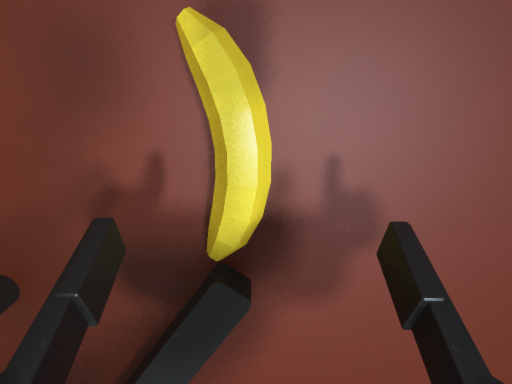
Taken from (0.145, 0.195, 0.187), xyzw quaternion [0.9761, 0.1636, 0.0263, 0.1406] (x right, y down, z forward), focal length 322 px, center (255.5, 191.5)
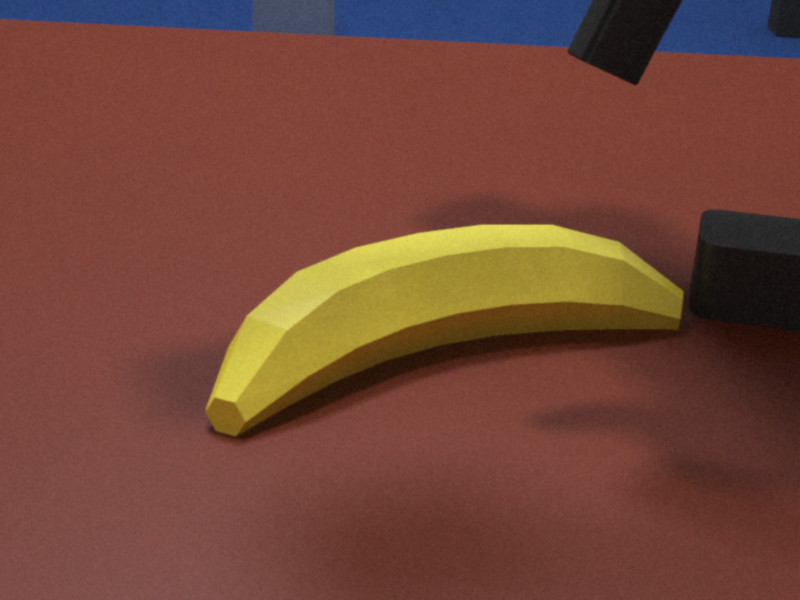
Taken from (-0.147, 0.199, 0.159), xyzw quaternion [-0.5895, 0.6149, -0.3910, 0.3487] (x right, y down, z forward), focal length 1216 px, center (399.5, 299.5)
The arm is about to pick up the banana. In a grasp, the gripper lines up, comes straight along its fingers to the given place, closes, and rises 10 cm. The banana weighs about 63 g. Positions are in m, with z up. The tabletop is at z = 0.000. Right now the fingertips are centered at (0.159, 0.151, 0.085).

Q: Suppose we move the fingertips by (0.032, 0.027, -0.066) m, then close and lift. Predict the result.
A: A finger hits the banana on the way in.

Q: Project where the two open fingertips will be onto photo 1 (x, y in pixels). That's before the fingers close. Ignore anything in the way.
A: (241, 156) and (411, 158)

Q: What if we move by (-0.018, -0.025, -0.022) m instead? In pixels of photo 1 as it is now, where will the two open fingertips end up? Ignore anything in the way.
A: (85, 251) and (298, 254)

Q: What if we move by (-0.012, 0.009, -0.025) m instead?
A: (120, 180) and (340, 183)

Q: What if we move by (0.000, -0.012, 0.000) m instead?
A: (113, 264) and (367, 268)
